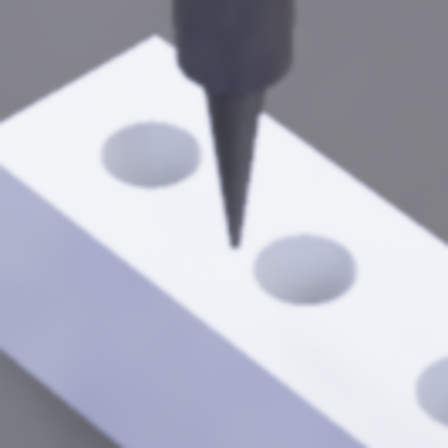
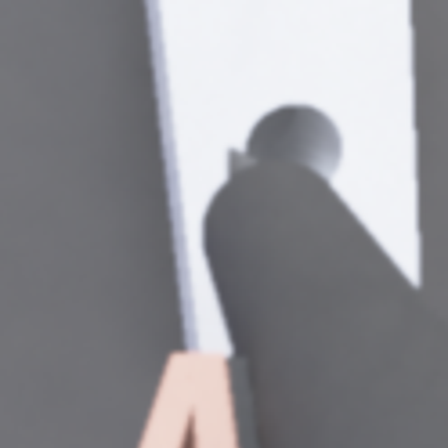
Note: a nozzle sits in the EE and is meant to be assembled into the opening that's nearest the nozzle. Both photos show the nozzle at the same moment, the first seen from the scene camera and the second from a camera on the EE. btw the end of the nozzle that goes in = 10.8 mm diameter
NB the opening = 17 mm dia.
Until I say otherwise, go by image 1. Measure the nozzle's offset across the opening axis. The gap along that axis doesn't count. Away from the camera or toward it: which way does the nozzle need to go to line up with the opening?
away
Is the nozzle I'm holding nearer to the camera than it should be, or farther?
It's nearer than it should be.
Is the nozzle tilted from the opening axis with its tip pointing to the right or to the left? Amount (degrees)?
1° right
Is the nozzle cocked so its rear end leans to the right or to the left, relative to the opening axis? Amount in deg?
1° left
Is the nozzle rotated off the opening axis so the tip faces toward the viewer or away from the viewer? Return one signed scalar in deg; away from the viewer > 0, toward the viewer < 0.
1
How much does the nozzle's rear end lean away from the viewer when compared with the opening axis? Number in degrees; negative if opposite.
-1
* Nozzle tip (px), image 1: (235, 246)
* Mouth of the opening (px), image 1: (305, 269)
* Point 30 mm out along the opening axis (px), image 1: (309, 127)
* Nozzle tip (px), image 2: (231, 152)
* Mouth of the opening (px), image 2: (293, 152)
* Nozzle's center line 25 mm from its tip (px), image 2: (255, 197)
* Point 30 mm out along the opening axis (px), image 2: (337, 204)
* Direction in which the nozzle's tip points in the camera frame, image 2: [0.00, -0.31, 0.95]
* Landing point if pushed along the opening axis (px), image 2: (223, 138)
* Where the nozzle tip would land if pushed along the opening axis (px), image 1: (234, 290)
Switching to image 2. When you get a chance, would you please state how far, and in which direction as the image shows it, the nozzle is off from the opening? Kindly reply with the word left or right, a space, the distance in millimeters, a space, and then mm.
left 11.9 mm
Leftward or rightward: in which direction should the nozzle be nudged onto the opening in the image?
Rightward
